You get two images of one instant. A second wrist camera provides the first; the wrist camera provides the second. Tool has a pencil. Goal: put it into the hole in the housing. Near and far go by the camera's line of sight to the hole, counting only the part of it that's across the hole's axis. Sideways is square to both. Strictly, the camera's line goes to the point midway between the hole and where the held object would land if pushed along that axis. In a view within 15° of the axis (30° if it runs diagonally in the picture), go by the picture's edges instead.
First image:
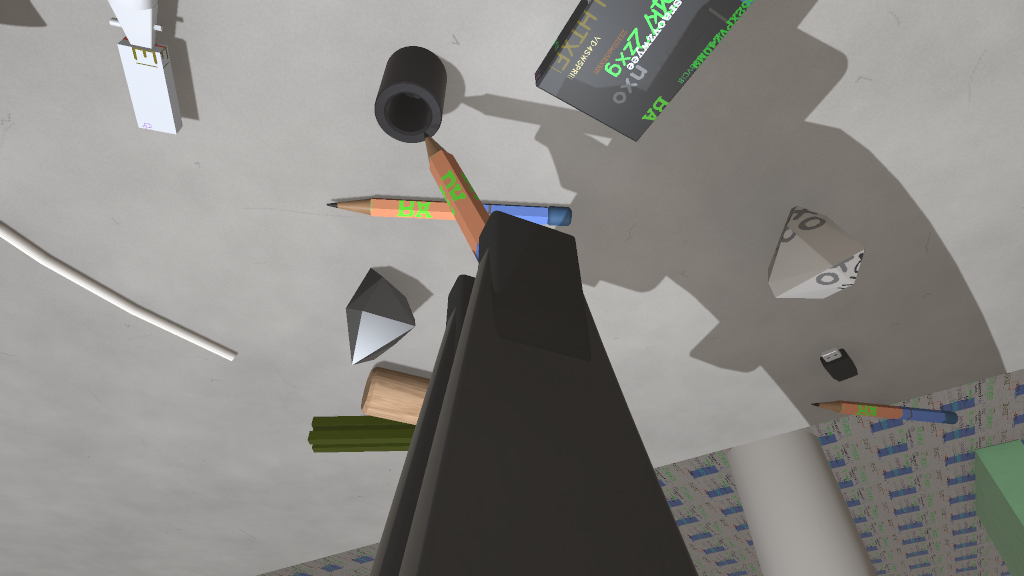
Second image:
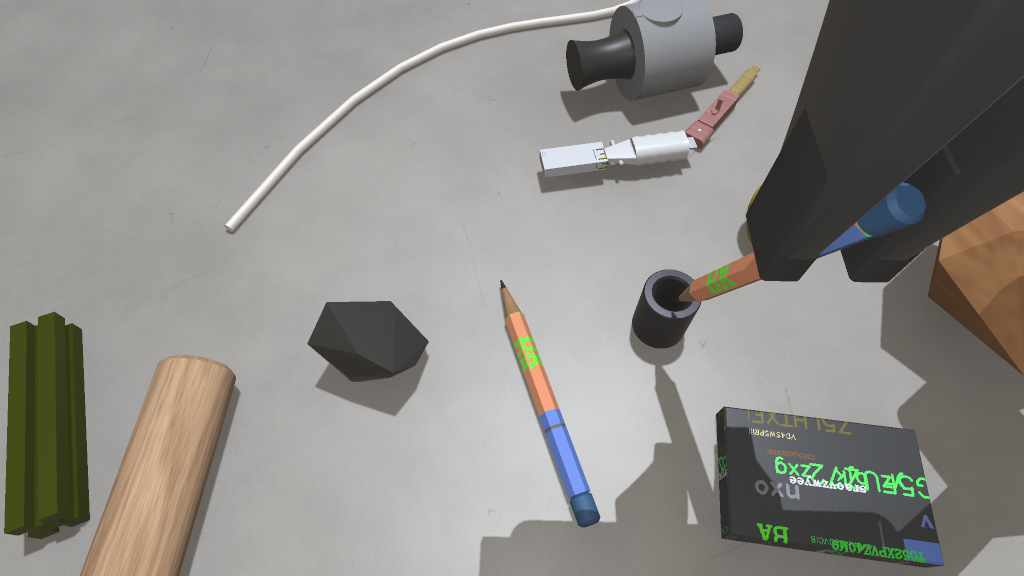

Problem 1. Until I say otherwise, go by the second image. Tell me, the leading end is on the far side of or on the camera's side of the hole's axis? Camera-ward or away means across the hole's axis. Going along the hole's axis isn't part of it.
camera's side

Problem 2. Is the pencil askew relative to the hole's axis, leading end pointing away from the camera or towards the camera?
away

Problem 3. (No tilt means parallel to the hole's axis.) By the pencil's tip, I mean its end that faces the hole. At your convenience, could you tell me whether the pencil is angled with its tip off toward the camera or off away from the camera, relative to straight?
Away

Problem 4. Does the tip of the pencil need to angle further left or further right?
Further right

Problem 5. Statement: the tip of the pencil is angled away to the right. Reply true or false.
false
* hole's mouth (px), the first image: x=408, y=114
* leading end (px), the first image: x=424, y=133
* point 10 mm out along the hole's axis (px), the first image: x=404, y=132
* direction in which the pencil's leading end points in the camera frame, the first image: [-0.36, -0.65, 0.67]
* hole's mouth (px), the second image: x=672, y=293
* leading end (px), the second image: x=676, y=300
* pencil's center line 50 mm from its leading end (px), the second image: x=762, y=263
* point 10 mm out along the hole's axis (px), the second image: x=679, y=278
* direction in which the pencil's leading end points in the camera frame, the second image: [-0.14, 0.20, 0.97]
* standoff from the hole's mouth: 5.6 mm
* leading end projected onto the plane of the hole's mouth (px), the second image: x=672, y=308
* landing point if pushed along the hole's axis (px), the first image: x=426, y=123
